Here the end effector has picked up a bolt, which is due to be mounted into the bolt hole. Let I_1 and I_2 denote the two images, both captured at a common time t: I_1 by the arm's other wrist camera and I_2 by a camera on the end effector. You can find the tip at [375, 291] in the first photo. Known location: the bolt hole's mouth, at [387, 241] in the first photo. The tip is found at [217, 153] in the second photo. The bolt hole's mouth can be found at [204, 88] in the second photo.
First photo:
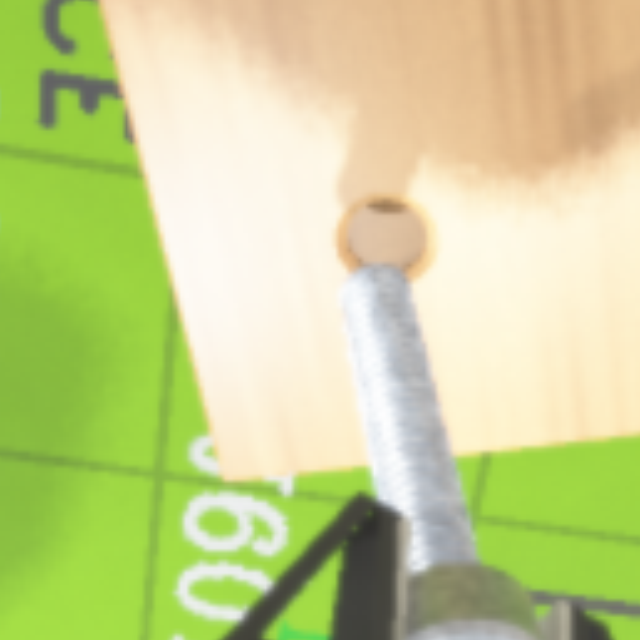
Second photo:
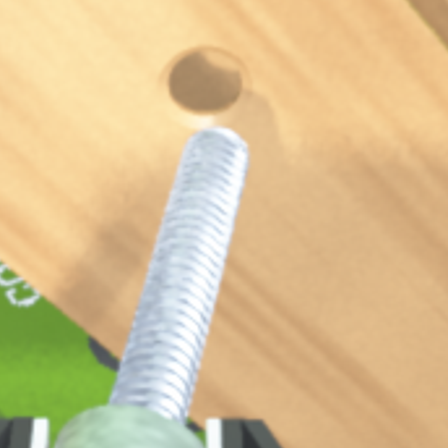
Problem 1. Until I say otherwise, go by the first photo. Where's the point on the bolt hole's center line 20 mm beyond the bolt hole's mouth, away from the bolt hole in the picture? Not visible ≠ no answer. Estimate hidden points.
[382, 358]
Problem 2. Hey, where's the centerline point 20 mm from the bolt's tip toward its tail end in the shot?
[408, 444]
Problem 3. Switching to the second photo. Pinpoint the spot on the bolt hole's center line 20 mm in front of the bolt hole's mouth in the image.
[208, 218]
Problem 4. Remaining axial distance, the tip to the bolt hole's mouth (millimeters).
10 mm
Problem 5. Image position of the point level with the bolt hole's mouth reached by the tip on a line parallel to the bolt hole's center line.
[215, 89]
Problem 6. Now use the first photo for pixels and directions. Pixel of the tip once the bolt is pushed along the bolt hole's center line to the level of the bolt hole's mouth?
[378, 234]
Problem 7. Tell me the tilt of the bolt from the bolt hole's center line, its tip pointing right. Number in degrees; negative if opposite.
-8
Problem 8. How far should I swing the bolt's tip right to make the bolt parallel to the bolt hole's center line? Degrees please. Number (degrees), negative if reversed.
8
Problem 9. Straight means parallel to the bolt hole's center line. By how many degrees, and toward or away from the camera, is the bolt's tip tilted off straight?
5 degrees, toward the camera.
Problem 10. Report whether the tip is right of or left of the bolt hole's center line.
left
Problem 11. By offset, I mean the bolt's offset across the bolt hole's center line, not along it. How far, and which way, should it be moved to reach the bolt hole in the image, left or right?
1 mm right
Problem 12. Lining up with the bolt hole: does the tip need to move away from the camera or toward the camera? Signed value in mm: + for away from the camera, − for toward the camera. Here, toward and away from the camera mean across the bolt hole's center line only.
1
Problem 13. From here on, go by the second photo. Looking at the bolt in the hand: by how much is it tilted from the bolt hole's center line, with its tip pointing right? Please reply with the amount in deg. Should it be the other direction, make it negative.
10
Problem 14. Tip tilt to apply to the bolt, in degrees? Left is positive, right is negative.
+10°
